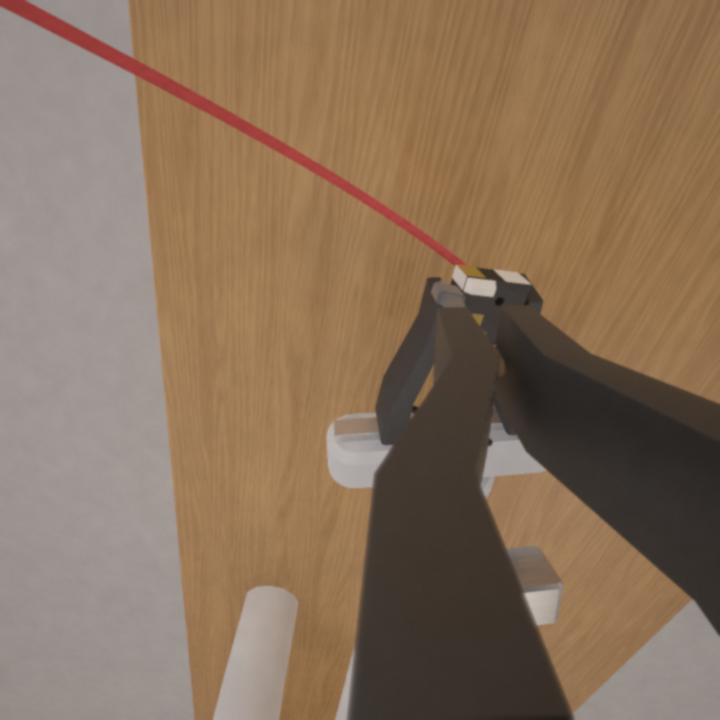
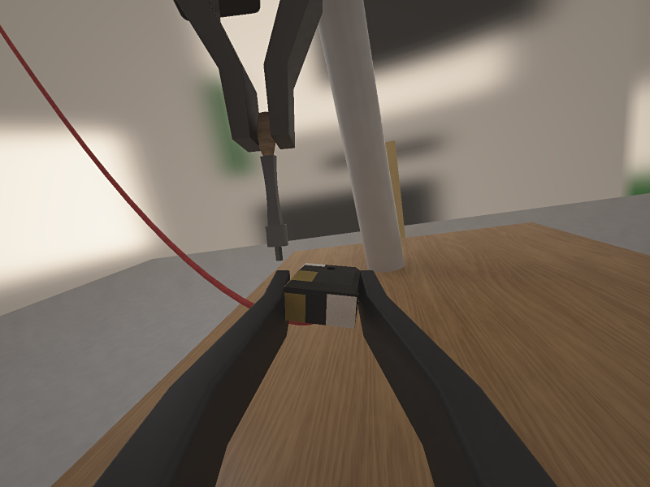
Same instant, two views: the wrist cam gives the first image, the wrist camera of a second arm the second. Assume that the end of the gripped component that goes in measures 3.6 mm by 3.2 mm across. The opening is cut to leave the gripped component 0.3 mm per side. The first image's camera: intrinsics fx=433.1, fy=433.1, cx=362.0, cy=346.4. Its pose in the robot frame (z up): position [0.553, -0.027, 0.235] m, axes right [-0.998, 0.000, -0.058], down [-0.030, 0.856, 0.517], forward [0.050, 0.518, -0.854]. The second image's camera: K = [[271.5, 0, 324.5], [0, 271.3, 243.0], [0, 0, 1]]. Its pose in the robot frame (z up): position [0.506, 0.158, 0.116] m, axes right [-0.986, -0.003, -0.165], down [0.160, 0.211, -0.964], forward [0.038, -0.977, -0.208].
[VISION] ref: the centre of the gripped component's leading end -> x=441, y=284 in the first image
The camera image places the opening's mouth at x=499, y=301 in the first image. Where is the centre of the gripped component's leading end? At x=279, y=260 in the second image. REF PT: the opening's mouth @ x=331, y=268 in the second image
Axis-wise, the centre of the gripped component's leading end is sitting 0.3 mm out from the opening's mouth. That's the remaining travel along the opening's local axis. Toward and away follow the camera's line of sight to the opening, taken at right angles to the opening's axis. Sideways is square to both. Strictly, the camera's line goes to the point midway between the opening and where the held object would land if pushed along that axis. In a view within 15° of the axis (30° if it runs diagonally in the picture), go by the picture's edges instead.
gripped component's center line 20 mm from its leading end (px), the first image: x=453, y=303
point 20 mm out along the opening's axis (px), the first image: x=523, y=326
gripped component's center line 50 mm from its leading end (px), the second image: x=267, y=150
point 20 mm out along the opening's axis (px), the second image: x=333, y=223
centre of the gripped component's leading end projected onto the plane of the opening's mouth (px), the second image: x=279, y=261
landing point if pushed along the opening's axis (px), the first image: x=441, y=284

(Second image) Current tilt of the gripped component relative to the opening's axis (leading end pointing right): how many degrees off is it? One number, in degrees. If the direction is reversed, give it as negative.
6.4

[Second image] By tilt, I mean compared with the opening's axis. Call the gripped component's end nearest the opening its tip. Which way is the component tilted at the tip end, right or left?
Right

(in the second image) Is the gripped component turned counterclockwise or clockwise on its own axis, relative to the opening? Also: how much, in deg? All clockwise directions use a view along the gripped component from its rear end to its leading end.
Hard to tell from this view: somewhere between 27.0° clockwise and 1.0° counterclockwise. I'd look again from closer, or from another side.

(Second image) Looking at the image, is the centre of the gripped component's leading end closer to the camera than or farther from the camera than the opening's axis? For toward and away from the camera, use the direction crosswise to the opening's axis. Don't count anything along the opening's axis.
farther

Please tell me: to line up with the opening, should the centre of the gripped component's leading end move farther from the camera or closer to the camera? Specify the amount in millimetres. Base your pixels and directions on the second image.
closer, 10 mm

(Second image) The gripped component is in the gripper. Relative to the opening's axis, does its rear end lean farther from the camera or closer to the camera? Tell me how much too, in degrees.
farther, 6.5°

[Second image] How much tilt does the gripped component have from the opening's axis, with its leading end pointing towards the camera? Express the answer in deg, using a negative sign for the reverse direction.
6.5

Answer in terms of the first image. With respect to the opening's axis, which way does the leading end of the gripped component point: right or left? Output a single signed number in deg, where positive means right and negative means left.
1.1
